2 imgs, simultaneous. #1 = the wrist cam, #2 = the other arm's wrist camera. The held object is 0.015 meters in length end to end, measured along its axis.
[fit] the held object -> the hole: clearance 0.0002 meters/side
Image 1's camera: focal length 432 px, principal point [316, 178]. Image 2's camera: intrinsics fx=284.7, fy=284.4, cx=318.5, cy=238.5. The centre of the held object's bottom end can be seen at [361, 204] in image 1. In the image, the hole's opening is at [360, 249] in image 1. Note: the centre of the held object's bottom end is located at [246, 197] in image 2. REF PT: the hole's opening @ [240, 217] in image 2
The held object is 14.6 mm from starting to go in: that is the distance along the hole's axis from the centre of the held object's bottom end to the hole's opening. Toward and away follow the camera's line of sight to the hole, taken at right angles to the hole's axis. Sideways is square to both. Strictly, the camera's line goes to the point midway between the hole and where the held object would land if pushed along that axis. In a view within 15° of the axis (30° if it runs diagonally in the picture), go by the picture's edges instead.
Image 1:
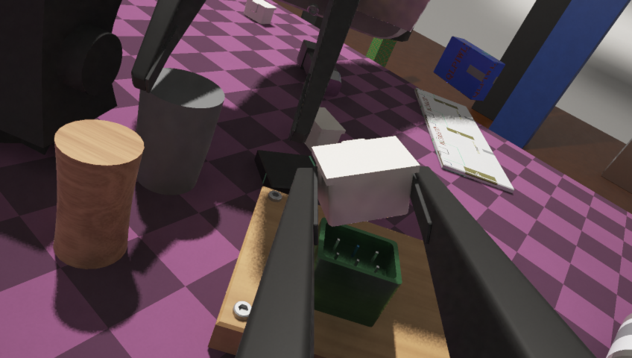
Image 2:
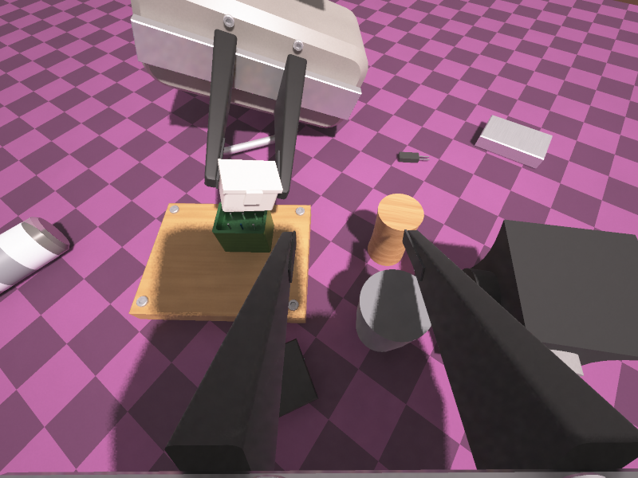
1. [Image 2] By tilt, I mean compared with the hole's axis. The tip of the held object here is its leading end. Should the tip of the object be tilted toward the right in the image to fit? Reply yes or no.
yes

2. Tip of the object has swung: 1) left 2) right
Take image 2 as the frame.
1

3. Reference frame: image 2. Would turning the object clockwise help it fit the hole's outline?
Yes.

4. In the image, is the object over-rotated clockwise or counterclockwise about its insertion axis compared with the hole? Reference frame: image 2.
counterclockwise

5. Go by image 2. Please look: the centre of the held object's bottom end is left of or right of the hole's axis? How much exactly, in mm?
right, 5.4 mm

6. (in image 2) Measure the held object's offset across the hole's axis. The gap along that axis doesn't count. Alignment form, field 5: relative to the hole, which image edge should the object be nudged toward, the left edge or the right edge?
Left edge

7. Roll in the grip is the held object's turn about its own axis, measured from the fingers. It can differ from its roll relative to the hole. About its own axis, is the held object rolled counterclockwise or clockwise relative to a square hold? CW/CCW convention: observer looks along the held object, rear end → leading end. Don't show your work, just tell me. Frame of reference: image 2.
counterclockwise
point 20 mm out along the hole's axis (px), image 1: [390, 194]
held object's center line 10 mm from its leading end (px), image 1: [362, 172]
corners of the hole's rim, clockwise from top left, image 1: [326, 220], [393, 243], [397, 279], [322, 255]
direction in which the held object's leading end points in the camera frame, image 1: [0.01, 0.83, 0.55]
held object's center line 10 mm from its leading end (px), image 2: [249, 182]
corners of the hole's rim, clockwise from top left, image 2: [221, 204], [265, 204], [261, 230], [215, 230]
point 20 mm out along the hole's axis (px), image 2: [228, 189]
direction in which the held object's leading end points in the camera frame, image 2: [-0.34, 0.49, 0.81]
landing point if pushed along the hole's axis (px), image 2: [253, 216]
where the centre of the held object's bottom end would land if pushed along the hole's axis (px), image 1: [340, 243]

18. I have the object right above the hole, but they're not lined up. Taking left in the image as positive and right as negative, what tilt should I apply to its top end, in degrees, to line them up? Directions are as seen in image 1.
-19.1°

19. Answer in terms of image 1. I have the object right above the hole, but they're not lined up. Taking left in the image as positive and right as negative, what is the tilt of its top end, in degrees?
19.1°
